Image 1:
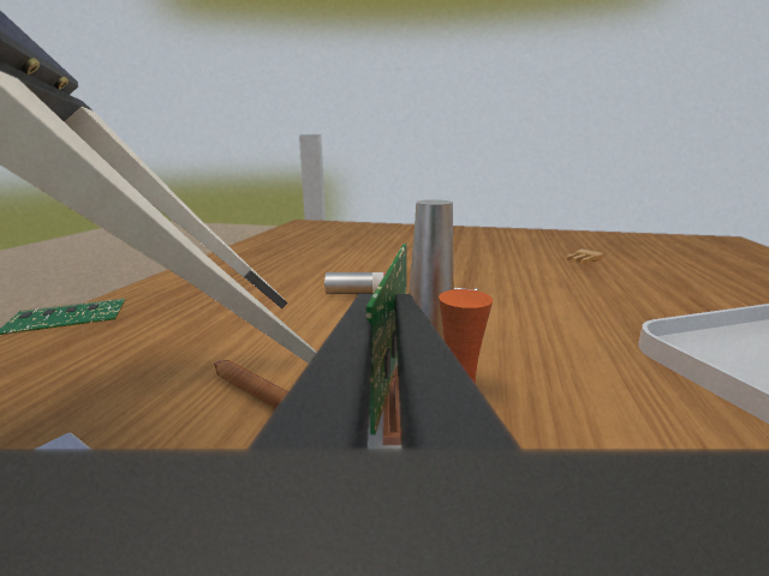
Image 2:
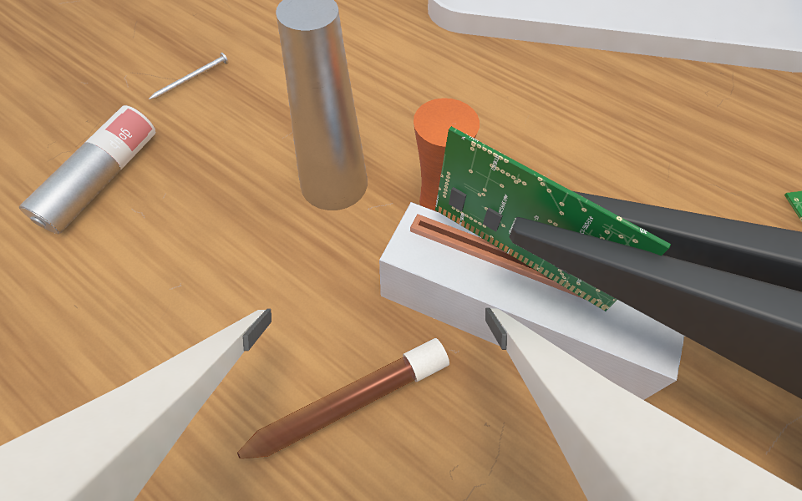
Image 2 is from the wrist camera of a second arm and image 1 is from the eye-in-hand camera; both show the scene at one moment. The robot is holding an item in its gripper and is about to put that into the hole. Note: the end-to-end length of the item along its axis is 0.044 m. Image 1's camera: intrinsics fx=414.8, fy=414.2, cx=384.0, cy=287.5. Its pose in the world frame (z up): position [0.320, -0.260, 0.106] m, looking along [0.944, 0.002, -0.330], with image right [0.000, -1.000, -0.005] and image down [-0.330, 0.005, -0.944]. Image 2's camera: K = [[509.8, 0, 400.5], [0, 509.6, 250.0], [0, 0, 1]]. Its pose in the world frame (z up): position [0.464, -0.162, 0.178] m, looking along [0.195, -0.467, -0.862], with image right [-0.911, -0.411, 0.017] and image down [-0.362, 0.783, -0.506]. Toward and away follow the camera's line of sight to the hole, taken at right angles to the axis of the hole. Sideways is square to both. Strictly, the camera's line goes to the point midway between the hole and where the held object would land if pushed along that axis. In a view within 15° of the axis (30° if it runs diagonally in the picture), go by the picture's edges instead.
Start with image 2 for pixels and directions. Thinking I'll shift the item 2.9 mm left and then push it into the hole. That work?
No. Roll the item 11 degrees counterclockwise, as seen from its rear end. Then make that move, and push it straight in.
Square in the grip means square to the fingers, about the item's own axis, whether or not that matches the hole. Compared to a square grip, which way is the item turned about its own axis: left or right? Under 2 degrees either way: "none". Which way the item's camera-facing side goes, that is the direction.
left
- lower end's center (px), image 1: (392, 375)
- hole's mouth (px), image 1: (391, 373)
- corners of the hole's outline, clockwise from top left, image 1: (388, 335), (392, 335), (396, 429), (389, 429)
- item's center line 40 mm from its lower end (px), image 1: (391, 278)
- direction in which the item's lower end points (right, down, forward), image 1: [0.02, 0.94, 0.35]
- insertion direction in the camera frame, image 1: [0.01, 0.94, 0.33]
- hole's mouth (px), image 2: (508, 255)
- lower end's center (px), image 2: (517, 257)
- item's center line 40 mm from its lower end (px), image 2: (549, 190)
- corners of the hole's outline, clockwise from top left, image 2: (422, 220), (603, 289), (601, 294), (420, 224)
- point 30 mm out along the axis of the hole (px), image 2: (527, 207)
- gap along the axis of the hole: 1.0 mm
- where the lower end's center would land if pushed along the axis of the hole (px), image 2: (516, 258)
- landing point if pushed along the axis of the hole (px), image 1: (392, 377)
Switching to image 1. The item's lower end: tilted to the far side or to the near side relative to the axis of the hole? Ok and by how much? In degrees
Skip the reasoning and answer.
far side, 1 degree
